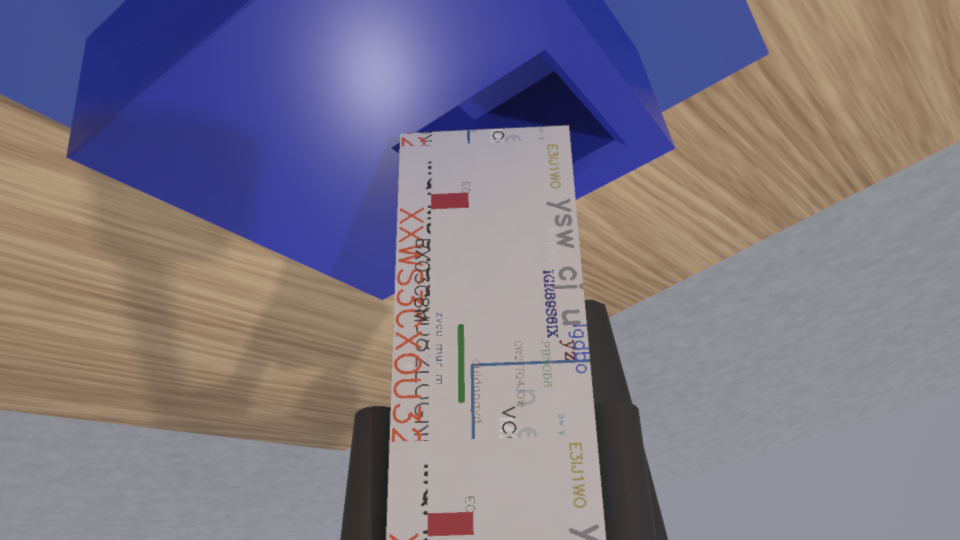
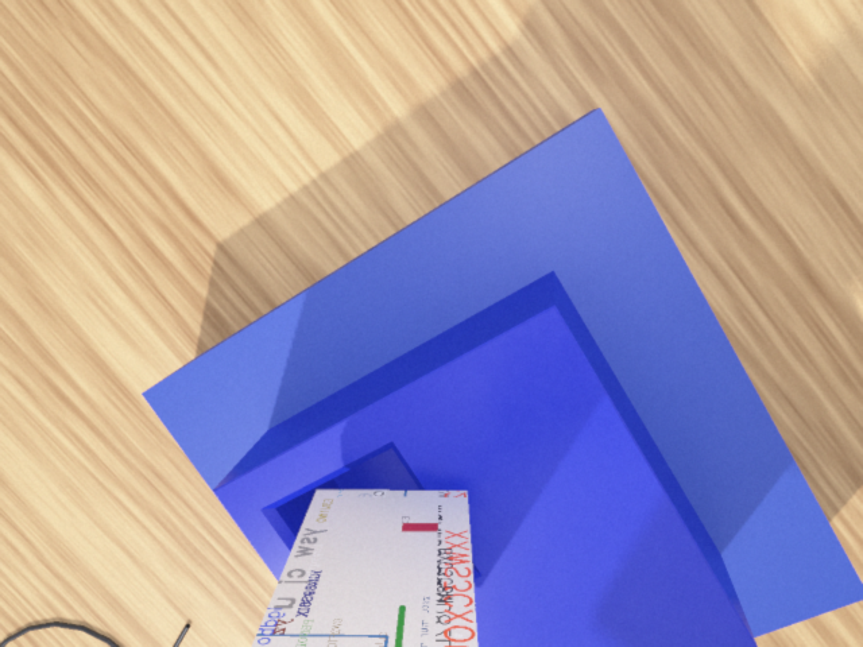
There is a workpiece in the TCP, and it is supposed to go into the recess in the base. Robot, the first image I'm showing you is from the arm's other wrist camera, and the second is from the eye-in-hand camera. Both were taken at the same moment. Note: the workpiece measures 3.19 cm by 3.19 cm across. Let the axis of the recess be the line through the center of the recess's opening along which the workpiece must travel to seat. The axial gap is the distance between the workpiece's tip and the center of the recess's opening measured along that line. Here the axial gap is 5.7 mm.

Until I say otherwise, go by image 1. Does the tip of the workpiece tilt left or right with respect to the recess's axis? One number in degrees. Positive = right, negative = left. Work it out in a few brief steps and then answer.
Tip at (488, 175)
50 mm back along its center line: (494, 409)
If it were straight, that would be at (534, 399)
The difference has a component of 42.5 px left
At about 5.63 px/mm, that's 42.5 / 5.63 = 7.5 mm
Its back end leans asin(7.5 / 50) = 9° that way, so its tip points right
So: +9
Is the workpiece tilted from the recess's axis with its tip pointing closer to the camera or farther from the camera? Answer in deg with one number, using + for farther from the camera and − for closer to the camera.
-4
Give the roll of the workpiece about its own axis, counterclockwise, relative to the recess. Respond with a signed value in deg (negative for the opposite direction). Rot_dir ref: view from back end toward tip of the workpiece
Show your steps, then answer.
Across its tip, its midline runs from (412, 178) to (564, 171)
Matched to the recess, that would run from (428, 199) to (554, 148)
So it's rolled about 32° clockwise
So: -32
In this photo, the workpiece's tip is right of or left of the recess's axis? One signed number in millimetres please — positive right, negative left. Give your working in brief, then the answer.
Tip at (488, 175), recess at (514, 147)
Gap along the axis ≈ 5.7 mm
Pushed straight in, it lands at (483, 154)
Its miss has a component of 32.1 px left
Scale that way ≈ 4.69 px/mm
Offset = 32.1 / 4.69 = 6.8 mm
So: -6.8
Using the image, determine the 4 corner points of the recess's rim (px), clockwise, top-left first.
(404, 147), (541, 61), (617, 146), (494, 213)
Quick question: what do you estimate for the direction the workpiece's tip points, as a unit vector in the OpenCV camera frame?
[-0.03, -0.91, 0.42]
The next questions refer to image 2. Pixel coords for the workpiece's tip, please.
(393, 557)
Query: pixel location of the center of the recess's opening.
(369, 542)
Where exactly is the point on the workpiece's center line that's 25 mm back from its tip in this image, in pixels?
(382, 634)
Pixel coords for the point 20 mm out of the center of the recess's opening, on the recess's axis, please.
(344, 601)
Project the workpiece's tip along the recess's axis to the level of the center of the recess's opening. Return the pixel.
(398, 542)
